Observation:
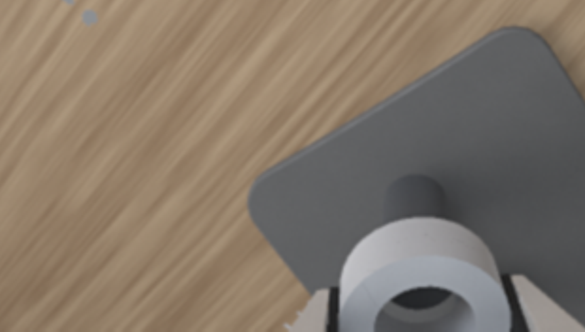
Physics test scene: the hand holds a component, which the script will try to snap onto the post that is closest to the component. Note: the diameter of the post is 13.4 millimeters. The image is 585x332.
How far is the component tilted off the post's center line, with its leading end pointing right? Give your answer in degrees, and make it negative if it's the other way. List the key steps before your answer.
Leading end at [419, 284]
10 mm back along its center line: [423, 314]
If it were straight, that would be at [420, 315]
The difference has a component of 2.5 px right
At about 6.22 px/mm, that's 2.5 / 6.22 = 0.4 mm
Its back end leans asin(0.4 / 10) = 2° that way, so its leading end points left
So: -2
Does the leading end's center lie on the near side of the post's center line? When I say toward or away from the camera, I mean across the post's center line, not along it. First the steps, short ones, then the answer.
Leading end at [419, 284], post at [418, 278]
Gap along the axis ≈ 0.8 mm
Pushed straight on, it lands at [419, 282]
Its miss has a component of 3.9 px to the far side
Scale that way ≈ 4.74 px/mm
Offset = 3.9 / 4.74 = 0.8 mm
So: no
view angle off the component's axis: 30 degrees
